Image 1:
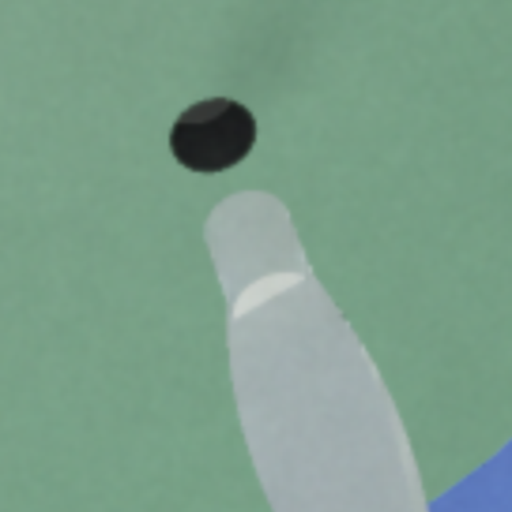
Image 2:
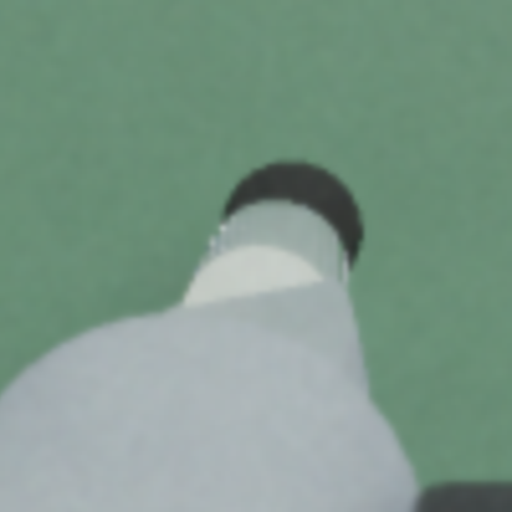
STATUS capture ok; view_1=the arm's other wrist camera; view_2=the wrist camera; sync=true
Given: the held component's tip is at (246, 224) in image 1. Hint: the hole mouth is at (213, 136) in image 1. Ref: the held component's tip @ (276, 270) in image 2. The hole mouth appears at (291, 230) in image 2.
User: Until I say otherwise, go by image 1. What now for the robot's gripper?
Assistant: It's lined up and straight, so push it straight in.

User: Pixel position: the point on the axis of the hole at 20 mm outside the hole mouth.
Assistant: (277, 307)

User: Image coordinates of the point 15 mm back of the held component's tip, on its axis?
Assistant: (297, 363)

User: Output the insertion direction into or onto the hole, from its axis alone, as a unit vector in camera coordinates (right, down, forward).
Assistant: [-0.24, -0.70, 0.67]

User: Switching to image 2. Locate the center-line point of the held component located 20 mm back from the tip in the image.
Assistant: (236, 392)

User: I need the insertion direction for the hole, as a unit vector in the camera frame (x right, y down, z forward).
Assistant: [0.12, -0.15, 0.98]

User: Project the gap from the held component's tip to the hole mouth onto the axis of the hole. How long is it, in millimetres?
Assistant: 10 mm

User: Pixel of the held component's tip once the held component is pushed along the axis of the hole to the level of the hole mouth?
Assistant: (292, 221)

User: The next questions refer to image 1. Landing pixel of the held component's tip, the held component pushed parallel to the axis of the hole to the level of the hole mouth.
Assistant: (214, 140)
